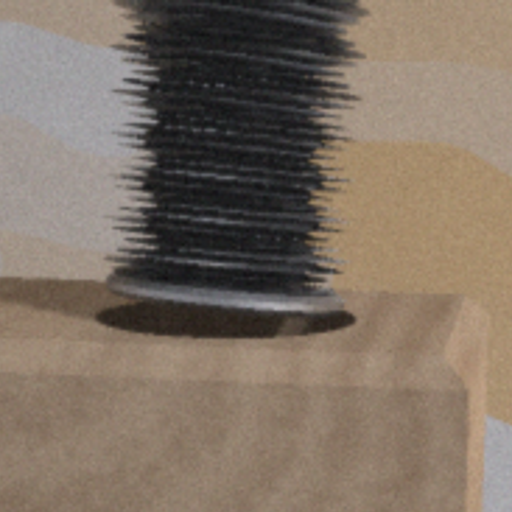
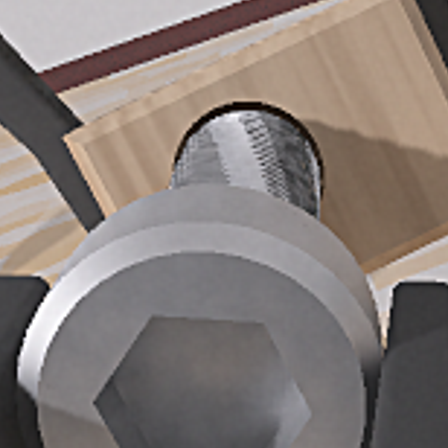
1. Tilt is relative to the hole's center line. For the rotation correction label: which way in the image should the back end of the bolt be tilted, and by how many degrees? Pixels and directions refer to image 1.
Left, 5°
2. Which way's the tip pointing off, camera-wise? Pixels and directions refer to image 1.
Toward the camera.
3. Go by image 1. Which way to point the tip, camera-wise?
Away from the camera.
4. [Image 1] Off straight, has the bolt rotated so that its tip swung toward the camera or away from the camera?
Toward the camera
